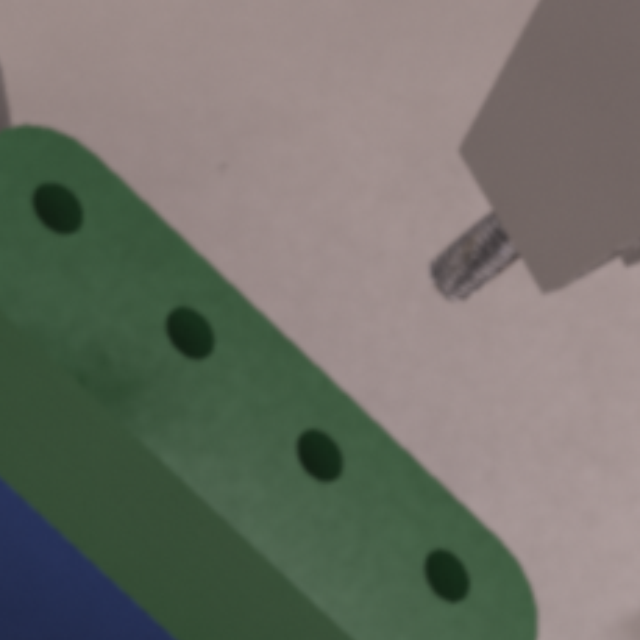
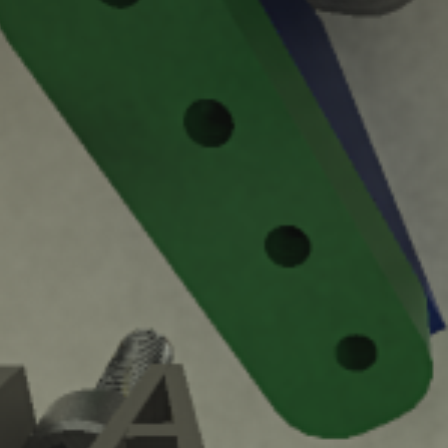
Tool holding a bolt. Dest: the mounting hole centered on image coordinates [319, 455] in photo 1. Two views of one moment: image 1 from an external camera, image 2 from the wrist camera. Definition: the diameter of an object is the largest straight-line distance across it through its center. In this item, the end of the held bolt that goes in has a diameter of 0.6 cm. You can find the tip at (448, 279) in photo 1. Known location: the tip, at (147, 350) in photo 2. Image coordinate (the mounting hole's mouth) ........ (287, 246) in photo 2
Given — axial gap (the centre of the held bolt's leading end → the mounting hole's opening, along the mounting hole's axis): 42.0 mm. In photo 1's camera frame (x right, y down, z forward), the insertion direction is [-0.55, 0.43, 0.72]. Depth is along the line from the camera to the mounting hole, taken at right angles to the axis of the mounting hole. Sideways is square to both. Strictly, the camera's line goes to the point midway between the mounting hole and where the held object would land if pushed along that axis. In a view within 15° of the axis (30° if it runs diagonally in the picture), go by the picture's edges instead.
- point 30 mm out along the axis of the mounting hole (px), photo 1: (471, 352)
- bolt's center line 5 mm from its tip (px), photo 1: (475, 257)
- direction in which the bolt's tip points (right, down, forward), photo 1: [-0.53, 0.46, 0.72]
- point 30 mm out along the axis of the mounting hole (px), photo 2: (265, 342)
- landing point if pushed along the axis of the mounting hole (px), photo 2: (212, 211)
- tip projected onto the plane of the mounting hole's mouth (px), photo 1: (234, 433)
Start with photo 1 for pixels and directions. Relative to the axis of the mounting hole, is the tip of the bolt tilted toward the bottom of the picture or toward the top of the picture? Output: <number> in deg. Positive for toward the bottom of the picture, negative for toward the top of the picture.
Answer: 2
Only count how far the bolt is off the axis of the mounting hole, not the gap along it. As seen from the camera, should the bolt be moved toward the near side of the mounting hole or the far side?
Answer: far
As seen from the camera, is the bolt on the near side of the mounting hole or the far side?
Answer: near
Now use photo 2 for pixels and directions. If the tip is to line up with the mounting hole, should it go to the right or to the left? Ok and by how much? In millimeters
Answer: 13 mm right
